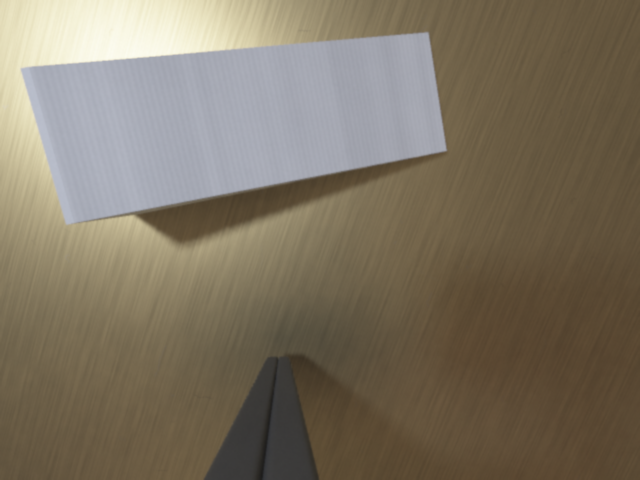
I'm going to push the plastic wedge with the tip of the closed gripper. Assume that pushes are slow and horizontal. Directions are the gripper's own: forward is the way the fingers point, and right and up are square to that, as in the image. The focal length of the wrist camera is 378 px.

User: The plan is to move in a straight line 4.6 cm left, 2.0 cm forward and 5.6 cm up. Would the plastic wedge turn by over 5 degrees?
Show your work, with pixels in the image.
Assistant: The push goes from [278, 361] to [126, 172].
In the image, it goes mostly up.
The center of mass is at [223, 131].
The push's line passes left of the center of mass.
Pushing up, left of the center of mass, turns it clockwise.
Answer: Yes.
